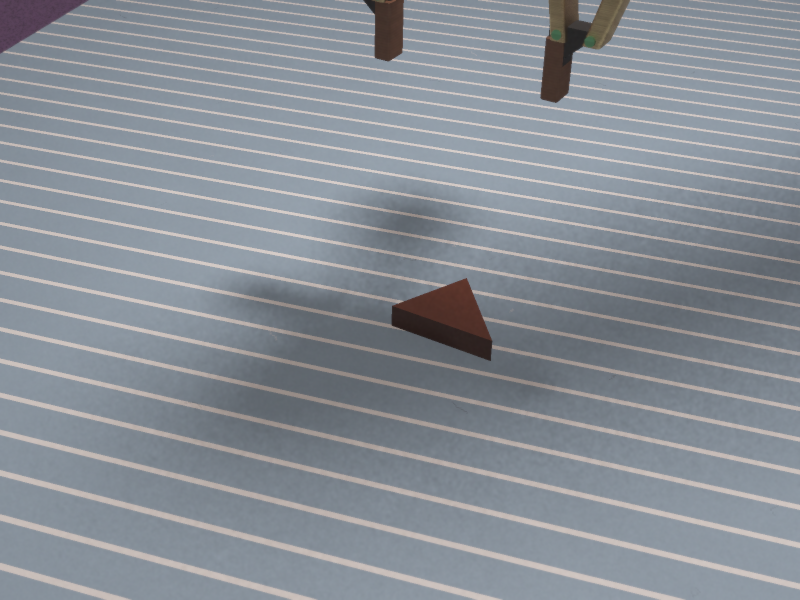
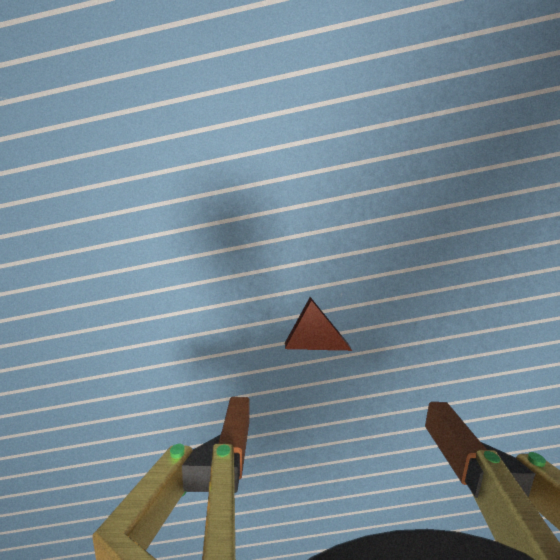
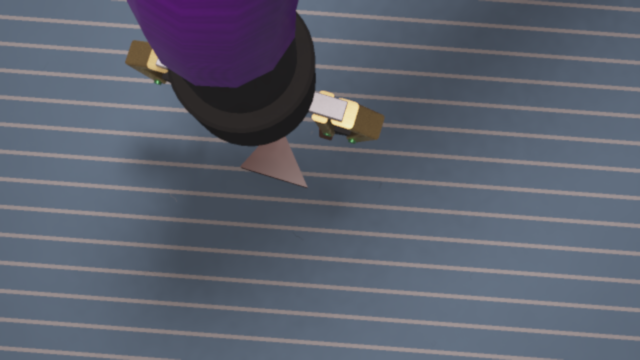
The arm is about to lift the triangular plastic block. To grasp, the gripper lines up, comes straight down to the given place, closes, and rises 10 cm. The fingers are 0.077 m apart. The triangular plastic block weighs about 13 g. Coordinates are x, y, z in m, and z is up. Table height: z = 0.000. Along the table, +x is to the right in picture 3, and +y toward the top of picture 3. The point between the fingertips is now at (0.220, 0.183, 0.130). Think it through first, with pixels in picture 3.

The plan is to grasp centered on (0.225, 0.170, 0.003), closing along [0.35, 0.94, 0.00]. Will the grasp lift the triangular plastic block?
Open fingertips: (266, 199) and (299, 111)
Their height above the table: 0.003 m
Way in: clear.
The fingers overlap it by 0.009 m from their tips.
Width at the pads: 0.037 m
Once gripped, the pads press on it about 25° from head-on.
Weight: about 13 g
Center of mass: (276, 159), 0.004 m horizontally from the middle of where it's gripped
The pads can hold that.
Answer: Yes
